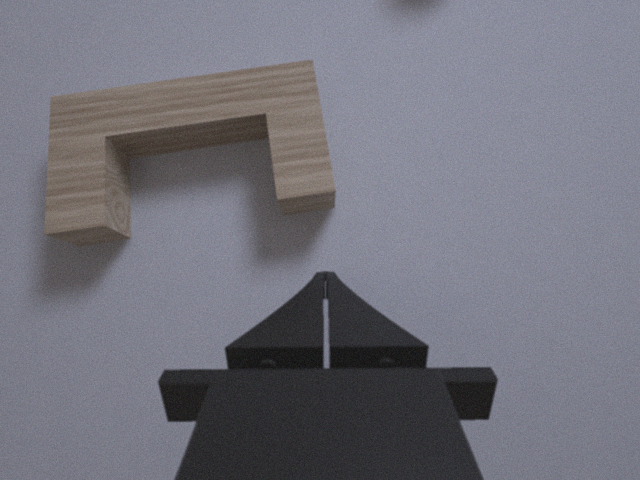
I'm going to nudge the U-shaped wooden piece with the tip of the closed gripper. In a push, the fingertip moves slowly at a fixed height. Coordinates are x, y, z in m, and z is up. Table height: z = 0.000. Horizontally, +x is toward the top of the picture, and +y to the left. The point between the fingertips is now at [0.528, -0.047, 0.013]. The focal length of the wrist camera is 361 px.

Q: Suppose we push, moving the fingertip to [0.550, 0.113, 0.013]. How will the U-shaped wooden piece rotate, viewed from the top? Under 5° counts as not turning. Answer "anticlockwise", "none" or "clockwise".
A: none

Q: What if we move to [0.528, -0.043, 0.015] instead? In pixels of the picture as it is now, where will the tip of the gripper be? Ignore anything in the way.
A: [318, 275]
